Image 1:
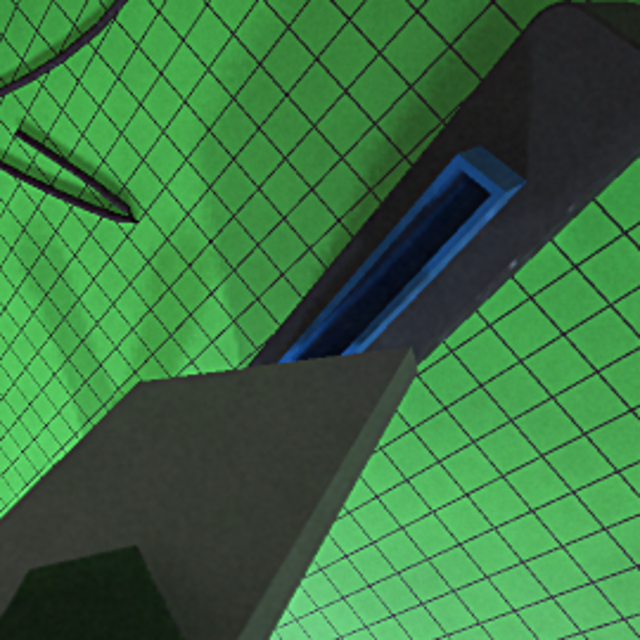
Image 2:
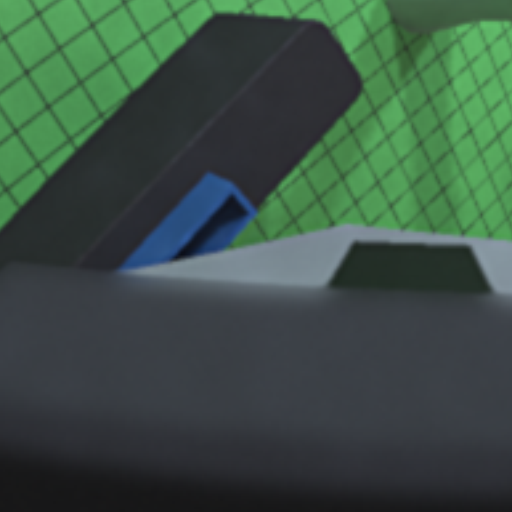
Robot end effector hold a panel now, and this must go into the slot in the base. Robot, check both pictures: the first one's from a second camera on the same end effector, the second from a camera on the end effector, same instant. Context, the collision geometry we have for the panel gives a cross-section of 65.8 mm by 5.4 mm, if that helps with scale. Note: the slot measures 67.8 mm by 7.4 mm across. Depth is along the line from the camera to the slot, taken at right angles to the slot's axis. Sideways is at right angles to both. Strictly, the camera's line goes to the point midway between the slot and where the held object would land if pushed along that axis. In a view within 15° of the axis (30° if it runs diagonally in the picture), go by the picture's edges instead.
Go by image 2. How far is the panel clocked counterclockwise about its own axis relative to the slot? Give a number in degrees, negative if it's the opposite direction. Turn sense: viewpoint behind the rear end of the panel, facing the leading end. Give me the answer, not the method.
-37.6

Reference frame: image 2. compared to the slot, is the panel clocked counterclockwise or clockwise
clockwise

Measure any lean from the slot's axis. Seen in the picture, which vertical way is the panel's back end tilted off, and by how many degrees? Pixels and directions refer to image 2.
Up, 6.2°

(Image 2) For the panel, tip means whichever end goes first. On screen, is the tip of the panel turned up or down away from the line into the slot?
down

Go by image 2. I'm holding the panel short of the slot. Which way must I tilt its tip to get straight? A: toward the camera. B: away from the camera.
A

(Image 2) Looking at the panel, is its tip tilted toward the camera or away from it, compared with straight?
away

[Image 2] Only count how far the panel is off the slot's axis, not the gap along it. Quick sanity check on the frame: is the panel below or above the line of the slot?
Above

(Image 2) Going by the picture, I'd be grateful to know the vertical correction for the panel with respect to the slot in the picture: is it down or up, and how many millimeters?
Down, 20.7 mm

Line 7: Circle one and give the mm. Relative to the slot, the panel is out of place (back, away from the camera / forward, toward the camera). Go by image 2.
Back, away from the camera, 7.9 mm

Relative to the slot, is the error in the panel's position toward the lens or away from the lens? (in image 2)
Away from the lens
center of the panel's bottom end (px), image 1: (261, 376)
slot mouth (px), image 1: (350, 318)
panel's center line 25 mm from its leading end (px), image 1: (210, 438)
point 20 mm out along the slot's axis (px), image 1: (304, 347)
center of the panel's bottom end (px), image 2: (228, 261)
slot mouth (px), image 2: (143, 310)
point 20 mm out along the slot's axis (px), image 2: (180, 343)
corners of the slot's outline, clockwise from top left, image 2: (232, 192), (250, 213), (58, 427), (35, 409)
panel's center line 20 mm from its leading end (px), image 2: (268, 272)
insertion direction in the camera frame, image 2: [-0.62, -0.13, 0.77]
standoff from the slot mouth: 4.8 mm
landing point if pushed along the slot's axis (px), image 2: (219, 256)
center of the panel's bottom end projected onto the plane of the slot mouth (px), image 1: (271, 369)
